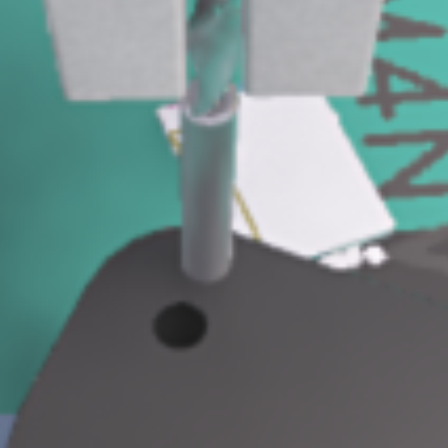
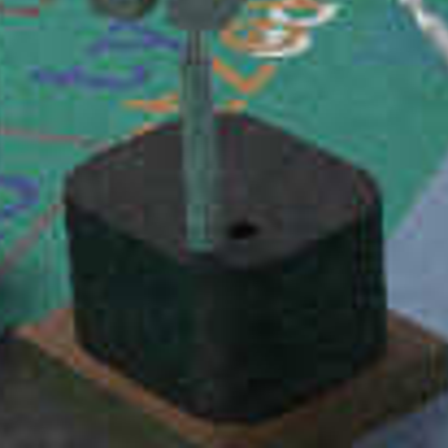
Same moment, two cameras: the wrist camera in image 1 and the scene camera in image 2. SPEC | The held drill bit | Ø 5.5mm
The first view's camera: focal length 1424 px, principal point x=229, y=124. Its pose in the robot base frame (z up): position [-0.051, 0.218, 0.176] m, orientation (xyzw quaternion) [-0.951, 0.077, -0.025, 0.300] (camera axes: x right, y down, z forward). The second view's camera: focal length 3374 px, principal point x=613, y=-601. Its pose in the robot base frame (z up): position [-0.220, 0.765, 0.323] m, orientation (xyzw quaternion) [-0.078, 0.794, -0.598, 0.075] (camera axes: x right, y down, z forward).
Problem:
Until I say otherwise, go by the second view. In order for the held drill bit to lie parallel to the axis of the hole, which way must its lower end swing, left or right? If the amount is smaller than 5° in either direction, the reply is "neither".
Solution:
neither
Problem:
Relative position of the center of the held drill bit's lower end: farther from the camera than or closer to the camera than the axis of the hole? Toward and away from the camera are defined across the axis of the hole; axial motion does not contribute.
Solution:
closer
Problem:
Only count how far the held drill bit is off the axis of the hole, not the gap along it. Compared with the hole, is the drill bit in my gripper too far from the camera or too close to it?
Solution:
It's too close to the camera.
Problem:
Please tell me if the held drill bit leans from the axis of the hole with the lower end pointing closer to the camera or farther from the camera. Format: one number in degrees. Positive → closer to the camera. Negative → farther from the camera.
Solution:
+3
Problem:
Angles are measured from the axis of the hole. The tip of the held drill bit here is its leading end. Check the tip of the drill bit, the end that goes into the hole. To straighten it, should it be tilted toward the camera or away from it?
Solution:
Away from it
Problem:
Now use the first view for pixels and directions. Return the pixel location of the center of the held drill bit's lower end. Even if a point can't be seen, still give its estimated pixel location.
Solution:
x=206, y=262
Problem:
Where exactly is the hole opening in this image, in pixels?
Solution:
x=180, y=324
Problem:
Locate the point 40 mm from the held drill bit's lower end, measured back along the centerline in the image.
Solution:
x=210, y=56
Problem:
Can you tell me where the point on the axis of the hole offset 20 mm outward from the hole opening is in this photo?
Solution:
x=174, y=229
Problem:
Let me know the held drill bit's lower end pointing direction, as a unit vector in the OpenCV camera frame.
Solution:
[-0.02, 0.53, 0.85]
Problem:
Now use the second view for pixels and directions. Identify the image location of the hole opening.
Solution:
x=242, y=230
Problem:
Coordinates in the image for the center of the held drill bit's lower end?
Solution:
x=206, y=248
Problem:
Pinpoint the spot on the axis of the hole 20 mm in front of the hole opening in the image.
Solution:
x=235, y=121
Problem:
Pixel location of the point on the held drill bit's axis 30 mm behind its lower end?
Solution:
x=196, y=78
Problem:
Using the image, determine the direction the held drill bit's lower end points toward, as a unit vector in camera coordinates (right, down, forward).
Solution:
[0.03, 0.98, 0.22]
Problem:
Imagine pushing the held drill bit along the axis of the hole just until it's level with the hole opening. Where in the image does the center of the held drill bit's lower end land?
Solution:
x=206, y=249
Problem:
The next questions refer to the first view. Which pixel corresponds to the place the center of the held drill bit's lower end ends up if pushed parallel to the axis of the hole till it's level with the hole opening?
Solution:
x=206, y=263
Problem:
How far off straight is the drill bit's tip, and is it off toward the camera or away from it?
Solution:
3°, away from the camera
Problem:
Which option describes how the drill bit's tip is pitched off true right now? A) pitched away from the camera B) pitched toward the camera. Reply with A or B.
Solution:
A
